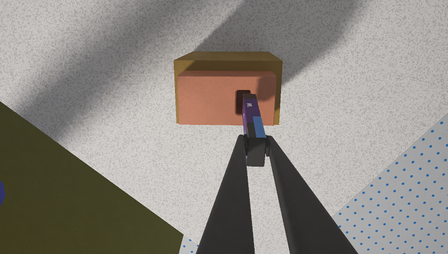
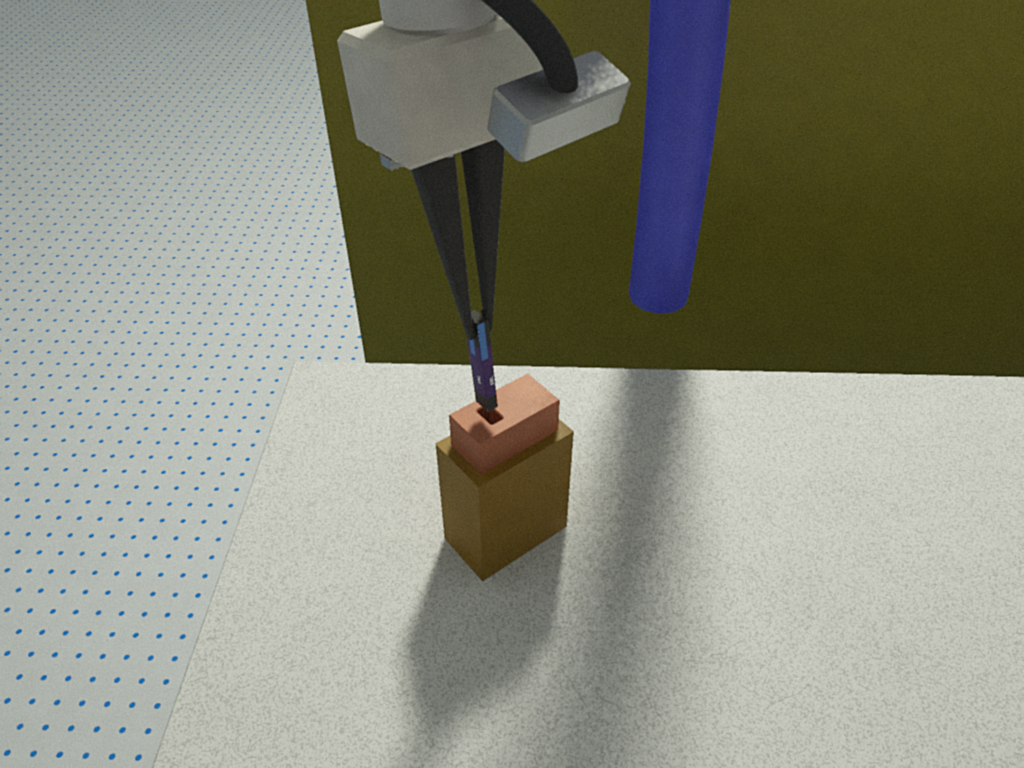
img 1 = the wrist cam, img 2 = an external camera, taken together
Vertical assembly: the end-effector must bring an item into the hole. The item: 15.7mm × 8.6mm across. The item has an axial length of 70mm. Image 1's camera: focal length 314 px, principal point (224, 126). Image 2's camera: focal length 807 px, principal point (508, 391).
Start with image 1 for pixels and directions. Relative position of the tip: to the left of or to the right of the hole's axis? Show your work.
Tip at (248, 104), hole at (243, 102)
Gap along the axis ≈ 12.4 mm
Pushed straight in, it lands at (248, 100)
Its miss has a component of 4.5 px right
Scale that way ≈ 1.4 px/mm
Offset = 4.5 / 1.4 = 3.2 mm
=> right
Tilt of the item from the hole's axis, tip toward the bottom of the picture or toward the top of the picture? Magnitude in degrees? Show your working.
Tip at (248, 104)
50 mm back along its center line: (253, 134)
If it were straight, that would be at (252, 126)
The difference has a component of 8.8 px toward the bottom of the picture
At about 1.81 px/mm, that's 8.8 / 1.81 = 4.9 mm
Its rear end leans asin(4.9 / 50) = 6° that way, so its tip points toward the top of the picture
=> up, 6°
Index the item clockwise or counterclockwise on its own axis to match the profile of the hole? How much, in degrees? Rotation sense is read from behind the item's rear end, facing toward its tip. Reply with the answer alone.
counterclockwise, 1°
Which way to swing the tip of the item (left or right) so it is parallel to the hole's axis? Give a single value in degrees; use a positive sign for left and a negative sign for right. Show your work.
Tip at (248, 104)
50 mm back along its center line: (253, 134)
If it were straight, that would be at (252, 126)
The difference has a component of 1.6 px right
At about 1.9 px/mm, that's 1.6 / 1.9 = 0.8 mm
Its rear end leans asin(0.8 / 50) = 1° that way, so its tip points left
=> -1
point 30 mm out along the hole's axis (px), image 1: (244, 113)
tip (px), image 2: (486, 404)
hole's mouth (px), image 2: (489, 414)
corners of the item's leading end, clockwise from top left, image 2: (474, 401), (485, 395), (498, 407), (488, 412)
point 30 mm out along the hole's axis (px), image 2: (488, 381)
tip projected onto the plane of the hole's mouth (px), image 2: (487, 417)
